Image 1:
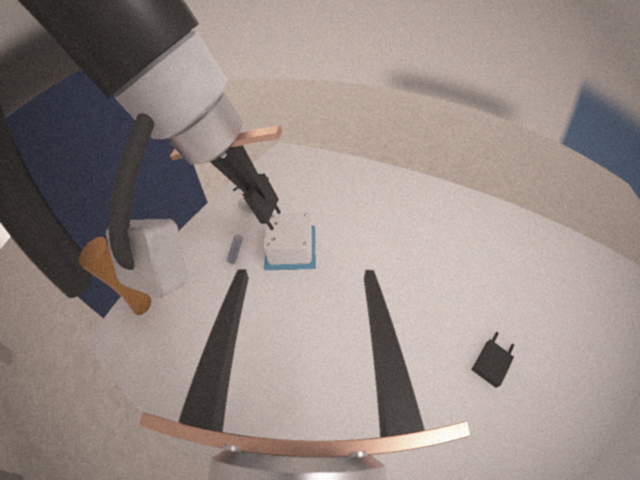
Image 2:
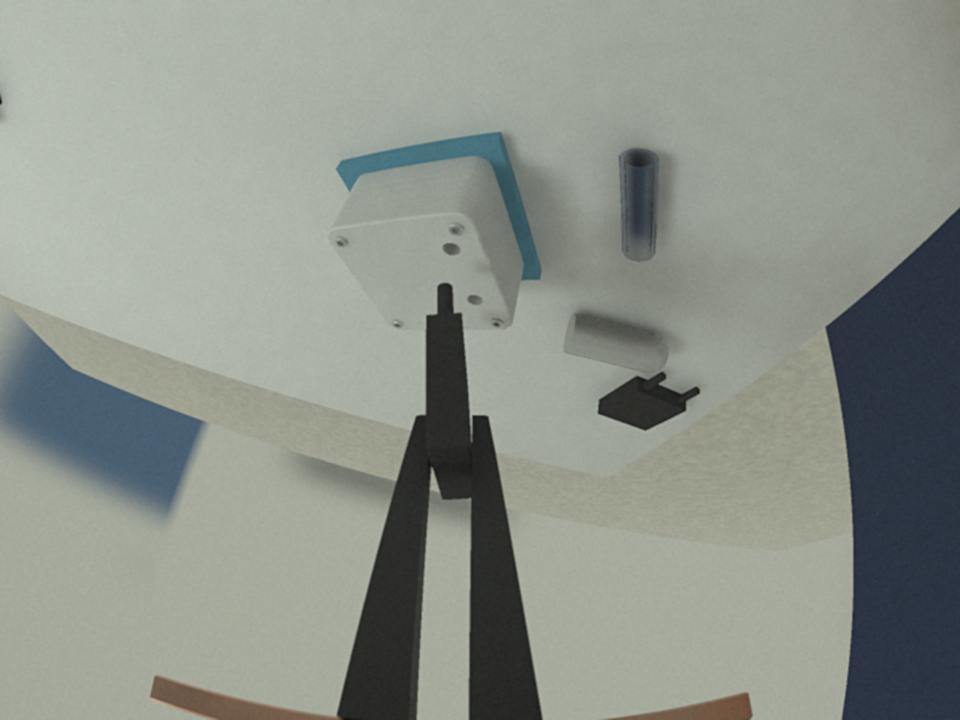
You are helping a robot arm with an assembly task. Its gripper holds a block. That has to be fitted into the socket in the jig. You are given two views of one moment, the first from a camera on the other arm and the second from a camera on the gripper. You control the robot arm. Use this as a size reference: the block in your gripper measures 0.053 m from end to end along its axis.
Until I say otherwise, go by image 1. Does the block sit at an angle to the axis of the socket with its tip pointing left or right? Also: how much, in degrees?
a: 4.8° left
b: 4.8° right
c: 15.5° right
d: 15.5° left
c
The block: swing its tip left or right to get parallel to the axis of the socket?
left
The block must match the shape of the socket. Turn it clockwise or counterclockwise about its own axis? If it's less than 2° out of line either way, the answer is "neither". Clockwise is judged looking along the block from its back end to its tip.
counterclockwise
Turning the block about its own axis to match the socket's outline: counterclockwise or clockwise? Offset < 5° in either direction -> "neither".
counterclockwise
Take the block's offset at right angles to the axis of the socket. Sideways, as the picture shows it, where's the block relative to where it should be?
Too far right
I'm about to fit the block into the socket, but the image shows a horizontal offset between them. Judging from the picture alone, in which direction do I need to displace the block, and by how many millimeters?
Left, 4.2 mm.
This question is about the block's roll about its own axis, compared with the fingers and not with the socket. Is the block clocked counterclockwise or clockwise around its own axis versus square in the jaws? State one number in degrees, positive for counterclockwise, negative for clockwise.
1.4
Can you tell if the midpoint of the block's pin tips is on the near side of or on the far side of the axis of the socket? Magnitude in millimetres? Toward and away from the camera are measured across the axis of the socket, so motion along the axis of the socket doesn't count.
far side, 2.2 mm
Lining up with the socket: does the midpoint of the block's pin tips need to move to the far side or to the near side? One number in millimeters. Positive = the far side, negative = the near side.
-2.2
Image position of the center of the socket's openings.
[274, 230]
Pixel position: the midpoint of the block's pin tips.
[276, 220]
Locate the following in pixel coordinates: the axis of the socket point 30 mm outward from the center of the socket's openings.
[270, 211]
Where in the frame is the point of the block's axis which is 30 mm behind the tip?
[264, 201]
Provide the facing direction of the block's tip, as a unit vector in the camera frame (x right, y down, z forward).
[0.30, 0.62, 0.72]
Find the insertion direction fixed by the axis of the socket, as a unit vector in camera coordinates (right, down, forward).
[0.03, 0.67, 0.74]
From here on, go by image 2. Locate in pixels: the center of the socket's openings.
[464, 276]
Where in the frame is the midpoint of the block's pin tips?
[448, 314]
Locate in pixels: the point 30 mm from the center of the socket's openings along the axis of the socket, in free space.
[441, 356]
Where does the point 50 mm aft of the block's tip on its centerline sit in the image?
[453, 465]
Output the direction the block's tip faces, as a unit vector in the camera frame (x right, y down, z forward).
[-0.06, -0.82, 0.58]
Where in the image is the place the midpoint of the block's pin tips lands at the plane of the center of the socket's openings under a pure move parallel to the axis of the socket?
[457, 283]
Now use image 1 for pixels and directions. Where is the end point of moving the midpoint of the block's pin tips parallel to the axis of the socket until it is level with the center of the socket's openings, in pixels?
[277, 228]
